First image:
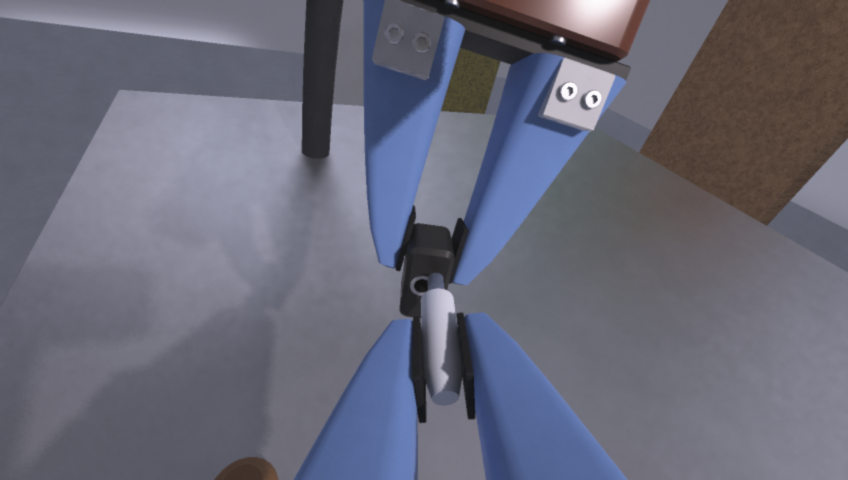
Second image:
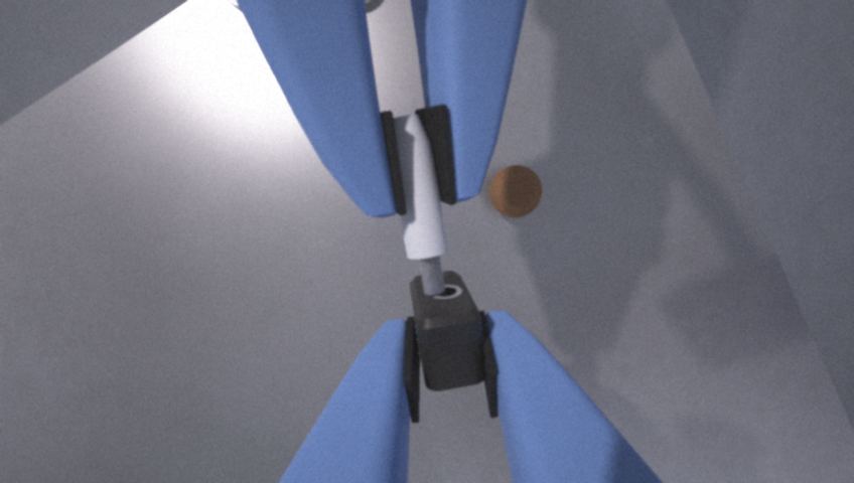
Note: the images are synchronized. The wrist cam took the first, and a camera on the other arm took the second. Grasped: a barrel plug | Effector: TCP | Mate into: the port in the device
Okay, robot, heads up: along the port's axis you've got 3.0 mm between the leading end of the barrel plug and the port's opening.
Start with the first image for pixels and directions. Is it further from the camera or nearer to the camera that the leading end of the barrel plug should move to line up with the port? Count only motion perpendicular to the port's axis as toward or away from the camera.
further

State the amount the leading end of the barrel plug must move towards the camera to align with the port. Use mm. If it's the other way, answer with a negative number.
-6

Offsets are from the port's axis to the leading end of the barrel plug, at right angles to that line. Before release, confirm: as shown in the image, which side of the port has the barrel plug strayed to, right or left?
Right

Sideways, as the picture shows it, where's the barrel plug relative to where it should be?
Too far right

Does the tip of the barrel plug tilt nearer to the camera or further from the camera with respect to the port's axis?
nearer

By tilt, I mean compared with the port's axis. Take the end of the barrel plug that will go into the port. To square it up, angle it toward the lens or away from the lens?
Away from the lens

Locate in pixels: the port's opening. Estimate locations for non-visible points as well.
(422, 285)

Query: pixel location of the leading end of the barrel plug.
(435, 277)

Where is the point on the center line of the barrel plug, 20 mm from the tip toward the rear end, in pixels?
(438, 322)

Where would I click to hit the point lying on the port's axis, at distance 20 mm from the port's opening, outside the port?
(423, 323)

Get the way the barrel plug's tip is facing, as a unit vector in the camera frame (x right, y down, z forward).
[-0.03, -0.61, 0.79]

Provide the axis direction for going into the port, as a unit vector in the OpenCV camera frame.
[-0.02, -0.49, 0.87]

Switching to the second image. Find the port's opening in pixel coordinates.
(445, 291)

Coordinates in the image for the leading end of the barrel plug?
(435, 294)

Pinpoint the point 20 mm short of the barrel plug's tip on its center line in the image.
(421, 218)

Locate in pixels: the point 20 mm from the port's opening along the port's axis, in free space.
(437, 223)

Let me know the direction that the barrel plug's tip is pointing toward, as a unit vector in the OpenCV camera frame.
[0.18, 0.97, 0.17]

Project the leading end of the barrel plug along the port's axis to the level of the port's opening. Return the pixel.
(436, 304)

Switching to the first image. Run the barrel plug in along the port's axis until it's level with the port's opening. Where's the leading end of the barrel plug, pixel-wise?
(434, 272)

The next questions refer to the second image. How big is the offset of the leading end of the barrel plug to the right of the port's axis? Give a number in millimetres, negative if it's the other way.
-3

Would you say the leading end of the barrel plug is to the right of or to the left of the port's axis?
left

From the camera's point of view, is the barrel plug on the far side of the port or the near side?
The near side

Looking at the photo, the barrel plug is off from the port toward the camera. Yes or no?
Yes
